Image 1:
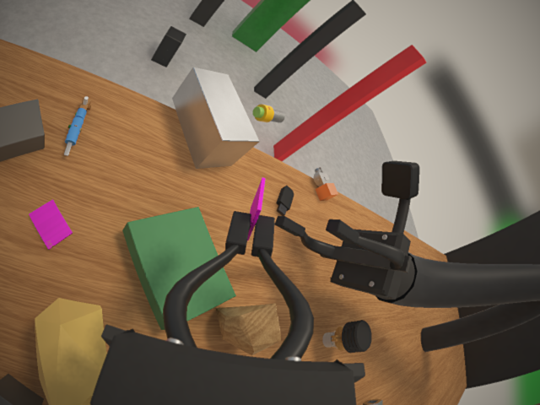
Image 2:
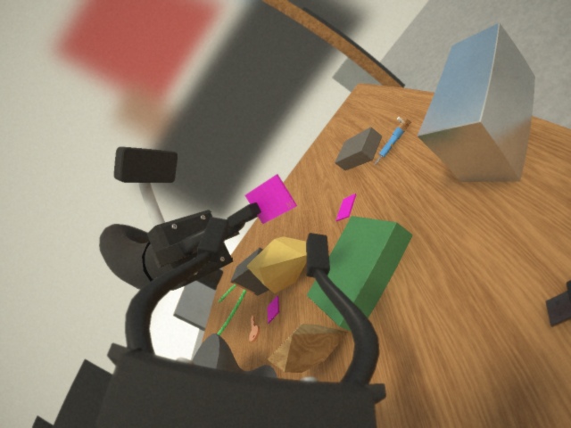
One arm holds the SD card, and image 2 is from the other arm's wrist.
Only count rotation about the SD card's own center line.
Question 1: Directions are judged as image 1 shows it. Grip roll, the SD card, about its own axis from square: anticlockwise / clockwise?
clockwise

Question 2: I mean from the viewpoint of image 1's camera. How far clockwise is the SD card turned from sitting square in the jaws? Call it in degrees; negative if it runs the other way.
10.1

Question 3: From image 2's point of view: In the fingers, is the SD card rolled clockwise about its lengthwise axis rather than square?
no

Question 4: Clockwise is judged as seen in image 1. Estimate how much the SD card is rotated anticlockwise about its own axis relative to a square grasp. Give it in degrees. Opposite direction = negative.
-10.1
